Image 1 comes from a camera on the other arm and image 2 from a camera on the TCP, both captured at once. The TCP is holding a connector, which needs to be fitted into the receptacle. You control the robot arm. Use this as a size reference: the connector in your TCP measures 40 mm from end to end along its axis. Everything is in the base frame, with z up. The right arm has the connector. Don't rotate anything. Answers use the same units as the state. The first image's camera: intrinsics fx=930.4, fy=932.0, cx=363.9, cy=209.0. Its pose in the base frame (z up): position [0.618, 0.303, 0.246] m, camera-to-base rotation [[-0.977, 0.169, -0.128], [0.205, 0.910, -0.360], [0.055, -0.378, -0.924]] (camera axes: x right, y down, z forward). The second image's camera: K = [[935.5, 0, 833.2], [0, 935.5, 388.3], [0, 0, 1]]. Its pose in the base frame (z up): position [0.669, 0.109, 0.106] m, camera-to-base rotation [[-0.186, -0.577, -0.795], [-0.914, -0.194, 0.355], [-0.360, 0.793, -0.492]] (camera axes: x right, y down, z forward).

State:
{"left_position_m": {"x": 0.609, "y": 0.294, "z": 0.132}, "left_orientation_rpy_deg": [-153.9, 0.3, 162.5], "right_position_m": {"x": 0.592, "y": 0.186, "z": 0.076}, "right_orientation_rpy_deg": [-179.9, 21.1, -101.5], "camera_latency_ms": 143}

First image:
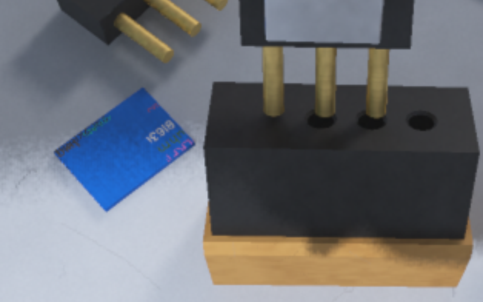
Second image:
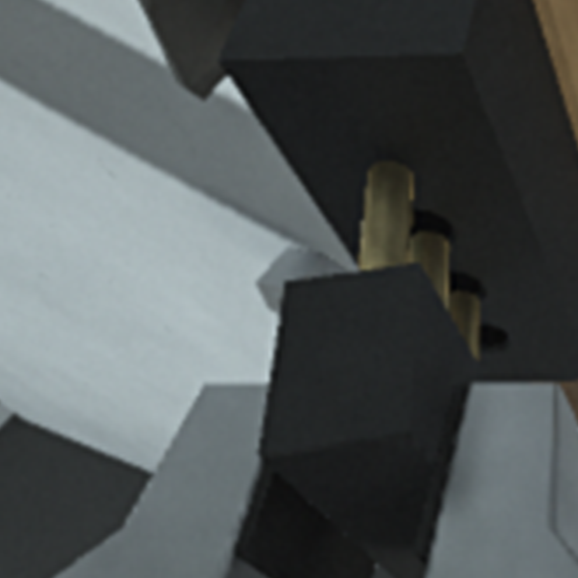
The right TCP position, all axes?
{"x": 0.592, "y": 0.186, "z": 0.076}

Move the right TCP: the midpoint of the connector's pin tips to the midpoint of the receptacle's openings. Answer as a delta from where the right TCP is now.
{"x": -0.011, "y": 0.003, "z": -0.001}

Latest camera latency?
143 ms
